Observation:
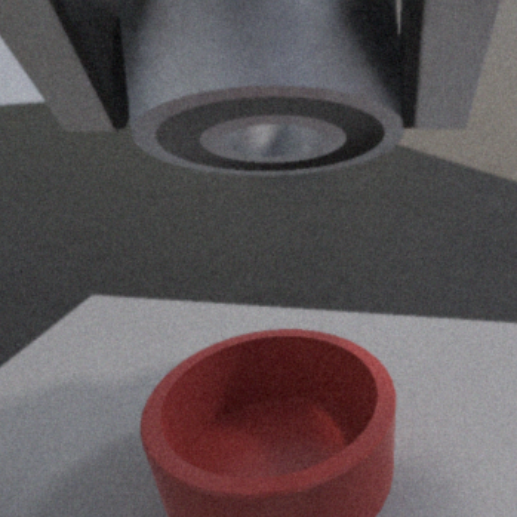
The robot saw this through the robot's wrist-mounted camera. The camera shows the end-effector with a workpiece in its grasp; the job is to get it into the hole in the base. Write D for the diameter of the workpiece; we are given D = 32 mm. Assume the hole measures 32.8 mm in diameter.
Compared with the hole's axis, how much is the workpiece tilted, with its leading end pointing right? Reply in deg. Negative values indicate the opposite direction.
-2
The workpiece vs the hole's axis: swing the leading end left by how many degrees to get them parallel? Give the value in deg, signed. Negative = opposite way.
-2
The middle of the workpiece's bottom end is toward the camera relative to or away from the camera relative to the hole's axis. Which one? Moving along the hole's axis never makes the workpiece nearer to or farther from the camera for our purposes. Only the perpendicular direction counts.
away
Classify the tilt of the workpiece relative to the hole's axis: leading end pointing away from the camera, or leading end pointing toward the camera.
toward
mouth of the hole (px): [272, 394]
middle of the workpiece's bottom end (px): [274, 142]
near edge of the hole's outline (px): [278, 475]
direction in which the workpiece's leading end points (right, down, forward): [0.07, 1.00, 0.07]
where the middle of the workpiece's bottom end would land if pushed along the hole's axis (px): [298, 375]
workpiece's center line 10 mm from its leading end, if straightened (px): [265, 48]
